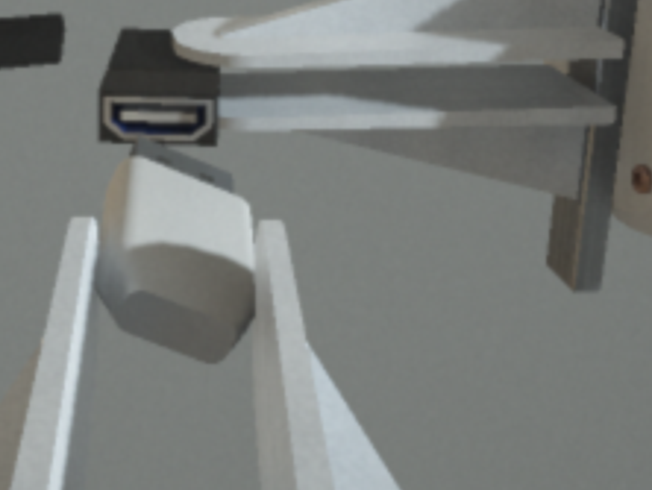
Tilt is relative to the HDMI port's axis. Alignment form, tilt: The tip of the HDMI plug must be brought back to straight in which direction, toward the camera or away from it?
The tip must be brought back 5.5° away from the camera.
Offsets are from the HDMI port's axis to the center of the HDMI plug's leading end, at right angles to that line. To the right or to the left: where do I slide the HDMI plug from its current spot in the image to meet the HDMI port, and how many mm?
To the left, 3.9 mm
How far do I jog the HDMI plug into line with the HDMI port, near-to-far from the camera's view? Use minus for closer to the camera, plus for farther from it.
-0.8 mm
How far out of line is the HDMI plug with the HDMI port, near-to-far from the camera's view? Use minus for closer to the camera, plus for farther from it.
+0.8 mm
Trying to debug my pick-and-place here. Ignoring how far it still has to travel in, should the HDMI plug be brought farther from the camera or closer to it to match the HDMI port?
Closer
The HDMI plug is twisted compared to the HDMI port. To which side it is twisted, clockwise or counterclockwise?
Clockwise
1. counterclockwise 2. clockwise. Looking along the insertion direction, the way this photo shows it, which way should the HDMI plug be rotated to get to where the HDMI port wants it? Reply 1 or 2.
1
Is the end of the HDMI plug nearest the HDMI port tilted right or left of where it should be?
left
